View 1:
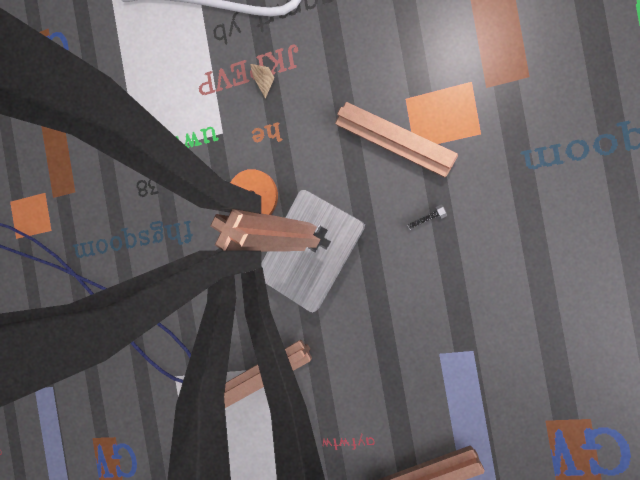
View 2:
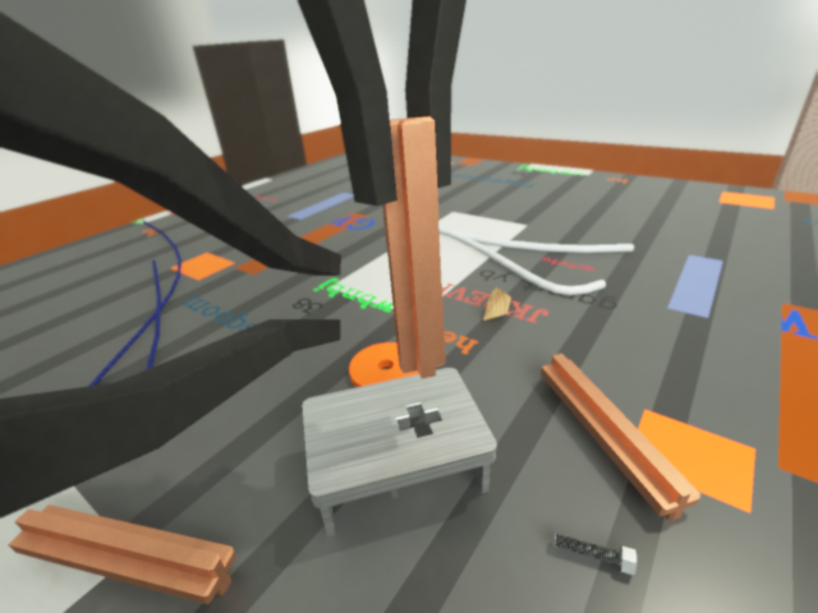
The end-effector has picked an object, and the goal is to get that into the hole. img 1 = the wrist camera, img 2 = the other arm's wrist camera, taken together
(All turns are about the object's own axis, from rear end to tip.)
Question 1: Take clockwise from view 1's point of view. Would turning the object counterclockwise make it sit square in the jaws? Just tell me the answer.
Yes
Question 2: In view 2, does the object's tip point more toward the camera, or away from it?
Away
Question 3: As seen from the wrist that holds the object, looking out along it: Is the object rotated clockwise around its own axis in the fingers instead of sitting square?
Yes
